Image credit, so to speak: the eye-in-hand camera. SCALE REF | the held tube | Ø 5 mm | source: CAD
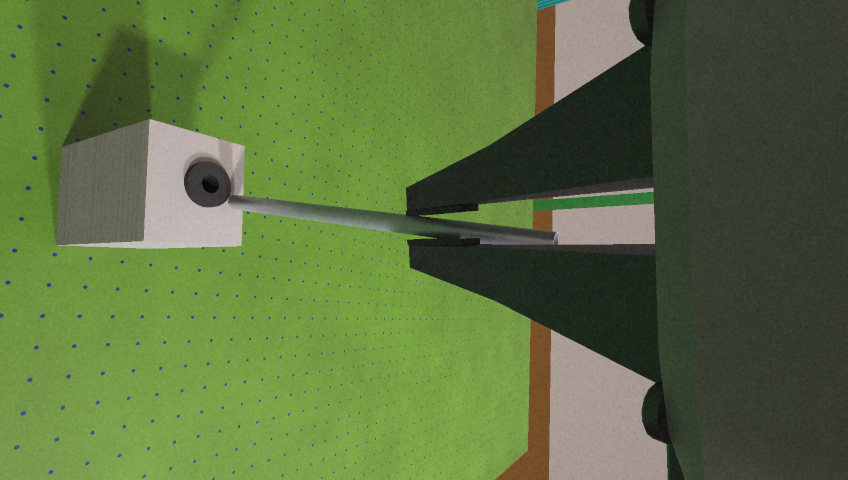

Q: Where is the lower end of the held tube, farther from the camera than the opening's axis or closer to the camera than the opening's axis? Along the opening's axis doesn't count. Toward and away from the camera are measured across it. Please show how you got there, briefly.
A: Tip at (234, 202), opening at (210, 184)
Gap along the axis ≈ 1.1 mm
Pushed straight in, it lands at (232, 202)
Its miss has a component of 18.0 px farther from the camera
Scale that way ≈ 2.71 px/mm
Offset = 18.0 / 2.71 = 6.6 mm
Final answer: Farther

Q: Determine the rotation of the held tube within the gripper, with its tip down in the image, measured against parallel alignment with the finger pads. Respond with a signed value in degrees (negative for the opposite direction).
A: -9

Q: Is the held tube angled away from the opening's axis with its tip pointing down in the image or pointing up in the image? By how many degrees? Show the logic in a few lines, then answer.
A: Tip at (234, 202)
50 mm back along its center line: (346, 216)
If it were straight, that would be at (347, 189)
The difference has a component of 26.6 px down in the image
At about 3.58 px/mm, that's 26.6 / 3.58 = 7.4 mm
Its back end leans asin(7.4 / 50) = 9° that way, so its tip points up in the image
Final answer: Up, 9°

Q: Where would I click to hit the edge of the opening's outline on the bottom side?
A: (212, 193)

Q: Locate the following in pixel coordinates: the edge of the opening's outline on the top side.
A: (208, 175)

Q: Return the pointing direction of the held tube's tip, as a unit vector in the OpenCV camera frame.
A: [-0.86, -0.13, 0.50]

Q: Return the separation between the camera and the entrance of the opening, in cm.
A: 15.4 cm

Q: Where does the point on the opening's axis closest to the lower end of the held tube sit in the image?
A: (212, 184)
